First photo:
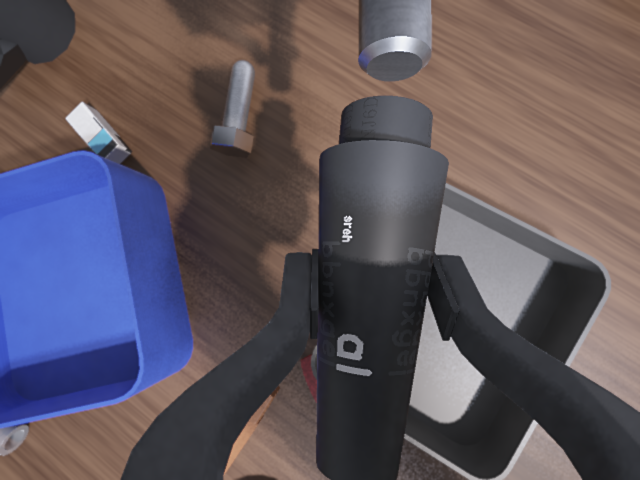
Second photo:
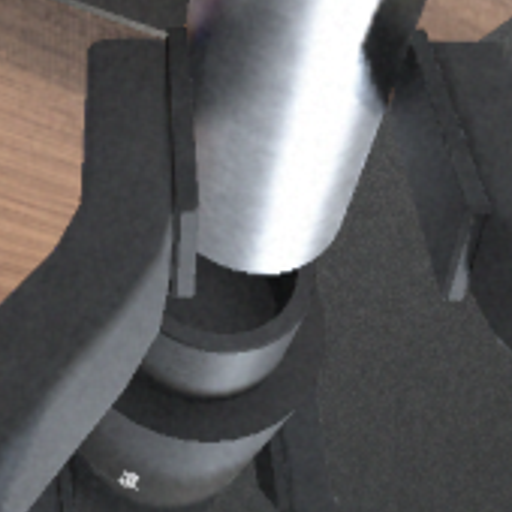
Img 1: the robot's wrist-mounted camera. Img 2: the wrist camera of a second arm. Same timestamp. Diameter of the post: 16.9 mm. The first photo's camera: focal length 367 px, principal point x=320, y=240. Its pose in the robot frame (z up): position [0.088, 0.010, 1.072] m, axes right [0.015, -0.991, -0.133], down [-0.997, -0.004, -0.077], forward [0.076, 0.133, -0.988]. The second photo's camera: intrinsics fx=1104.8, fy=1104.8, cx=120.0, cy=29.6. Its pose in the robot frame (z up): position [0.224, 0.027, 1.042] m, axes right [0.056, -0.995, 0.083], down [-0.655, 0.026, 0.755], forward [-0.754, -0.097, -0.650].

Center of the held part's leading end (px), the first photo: x=386, y=116
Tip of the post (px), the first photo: x=394, y=67
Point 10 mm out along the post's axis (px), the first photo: x=394, y=108
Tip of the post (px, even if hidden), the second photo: x=249, y=203
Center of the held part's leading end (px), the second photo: x=214, y=255
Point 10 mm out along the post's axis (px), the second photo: x=235, y=257
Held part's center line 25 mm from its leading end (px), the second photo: x=173, y=366
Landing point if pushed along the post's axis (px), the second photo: x=229, y=194
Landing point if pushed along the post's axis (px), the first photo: x=386, y=70

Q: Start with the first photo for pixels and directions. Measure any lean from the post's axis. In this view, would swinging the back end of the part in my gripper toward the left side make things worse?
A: Yes

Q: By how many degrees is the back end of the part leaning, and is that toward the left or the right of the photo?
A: 5°, toward the left.

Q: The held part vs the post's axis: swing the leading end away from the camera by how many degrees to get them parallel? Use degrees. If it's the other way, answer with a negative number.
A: -1

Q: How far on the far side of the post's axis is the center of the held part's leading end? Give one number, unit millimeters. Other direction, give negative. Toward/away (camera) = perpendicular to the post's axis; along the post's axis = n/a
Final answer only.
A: 1.1

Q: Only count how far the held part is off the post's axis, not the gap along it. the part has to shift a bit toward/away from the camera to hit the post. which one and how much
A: toward, 1.1 mm
